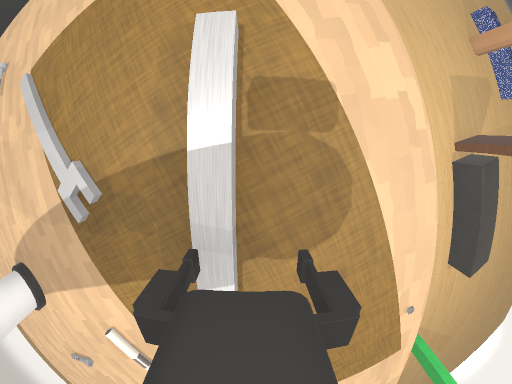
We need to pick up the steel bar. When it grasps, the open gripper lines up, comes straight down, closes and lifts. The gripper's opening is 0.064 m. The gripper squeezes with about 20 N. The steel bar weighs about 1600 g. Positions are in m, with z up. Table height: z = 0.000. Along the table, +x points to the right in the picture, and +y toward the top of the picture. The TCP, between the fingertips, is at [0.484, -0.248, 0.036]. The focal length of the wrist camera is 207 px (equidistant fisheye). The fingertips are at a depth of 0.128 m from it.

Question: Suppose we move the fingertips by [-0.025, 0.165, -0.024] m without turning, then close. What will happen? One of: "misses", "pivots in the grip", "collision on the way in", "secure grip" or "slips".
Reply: pivots in the grip

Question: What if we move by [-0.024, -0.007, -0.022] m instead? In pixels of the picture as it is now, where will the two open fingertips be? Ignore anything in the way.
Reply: [177, 253] and [258, 255]

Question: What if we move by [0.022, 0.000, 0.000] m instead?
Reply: [233, 261] and [329, 258]

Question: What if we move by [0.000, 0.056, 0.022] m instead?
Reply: [179, 179] and [312, 179]

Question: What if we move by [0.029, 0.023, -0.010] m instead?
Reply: [243, 223] and [337, 221]
